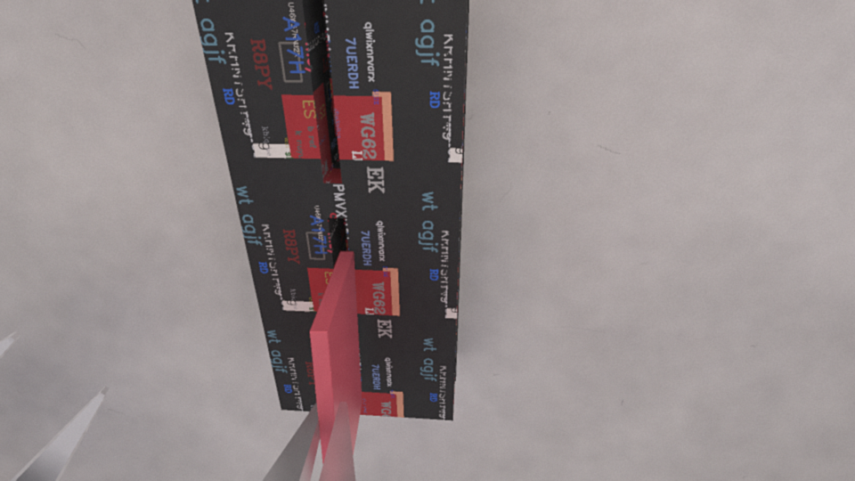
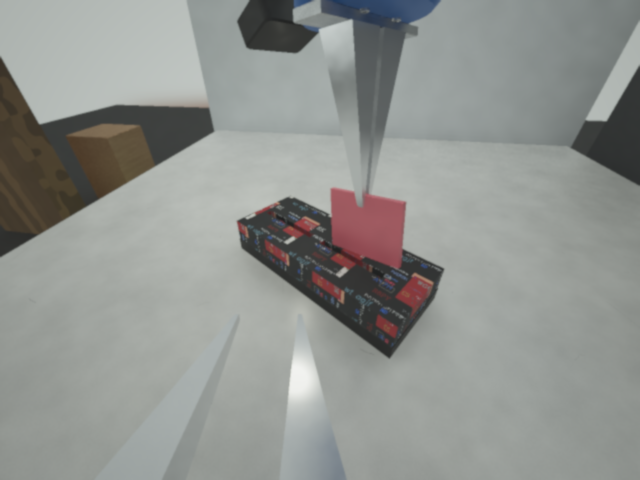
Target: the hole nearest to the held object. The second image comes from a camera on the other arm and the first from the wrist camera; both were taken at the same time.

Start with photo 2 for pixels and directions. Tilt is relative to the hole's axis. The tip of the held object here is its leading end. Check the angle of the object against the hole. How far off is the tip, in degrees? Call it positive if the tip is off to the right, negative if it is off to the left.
+5°

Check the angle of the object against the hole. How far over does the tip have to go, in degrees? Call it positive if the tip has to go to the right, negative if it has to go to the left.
-5°

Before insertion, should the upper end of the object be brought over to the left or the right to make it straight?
right

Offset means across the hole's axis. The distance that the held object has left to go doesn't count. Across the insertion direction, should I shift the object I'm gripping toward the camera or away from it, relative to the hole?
I should shift it away from the camera.

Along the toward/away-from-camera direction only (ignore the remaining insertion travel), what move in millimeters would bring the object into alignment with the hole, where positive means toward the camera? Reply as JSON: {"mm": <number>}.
{"mm": -2.8}

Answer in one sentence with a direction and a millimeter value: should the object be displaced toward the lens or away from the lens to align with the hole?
It should be displaced 2.8 mm away from the lens.

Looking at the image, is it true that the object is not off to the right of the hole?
No

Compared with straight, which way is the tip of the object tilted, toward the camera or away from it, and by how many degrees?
Toward the camera, 9°

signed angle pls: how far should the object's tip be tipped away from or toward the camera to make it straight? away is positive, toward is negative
+9°

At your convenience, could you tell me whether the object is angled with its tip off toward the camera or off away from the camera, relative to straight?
Toward
